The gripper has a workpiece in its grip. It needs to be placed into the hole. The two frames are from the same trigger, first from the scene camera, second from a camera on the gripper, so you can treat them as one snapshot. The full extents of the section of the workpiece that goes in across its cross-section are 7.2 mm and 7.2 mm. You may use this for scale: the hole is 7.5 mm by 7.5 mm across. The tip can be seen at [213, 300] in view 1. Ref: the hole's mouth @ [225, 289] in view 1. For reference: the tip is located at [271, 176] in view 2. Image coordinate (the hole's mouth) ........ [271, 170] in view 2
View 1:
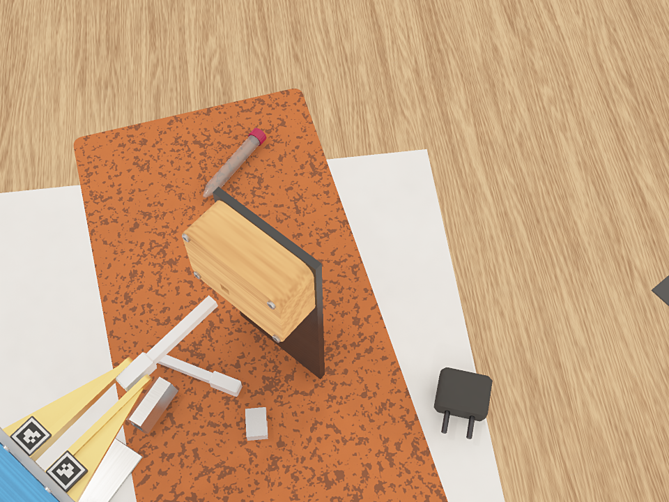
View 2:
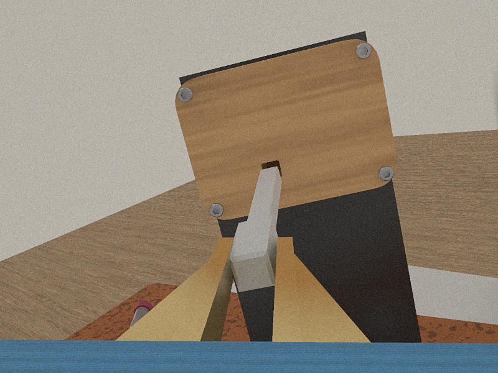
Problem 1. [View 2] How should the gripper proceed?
Swing the workpiece's back end 2° to the right and 4° toward the top of the picture, pivoting on its tip. Then push it straight in.

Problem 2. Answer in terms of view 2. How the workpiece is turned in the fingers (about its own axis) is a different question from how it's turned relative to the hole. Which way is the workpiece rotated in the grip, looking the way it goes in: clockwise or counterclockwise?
counterclockwise

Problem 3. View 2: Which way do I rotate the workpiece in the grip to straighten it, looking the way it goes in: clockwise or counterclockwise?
clockwise
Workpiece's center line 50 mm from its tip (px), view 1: [155, 354]
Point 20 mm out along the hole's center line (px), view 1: [203, 310]
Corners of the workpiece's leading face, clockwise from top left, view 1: [208, 295], [216, 301], [218, 306], [210, 299]
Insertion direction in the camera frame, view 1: [0.64, -0.67, 0.38]
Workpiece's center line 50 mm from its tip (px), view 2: [261, 228]
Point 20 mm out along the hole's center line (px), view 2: [270, 182]
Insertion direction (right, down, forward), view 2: [0.06, -0.25, 0.97]
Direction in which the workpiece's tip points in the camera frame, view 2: [0.10, -0.33, 0.94]
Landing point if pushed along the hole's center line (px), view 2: [271, 170]
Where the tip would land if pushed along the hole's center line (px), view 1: [224, 289]
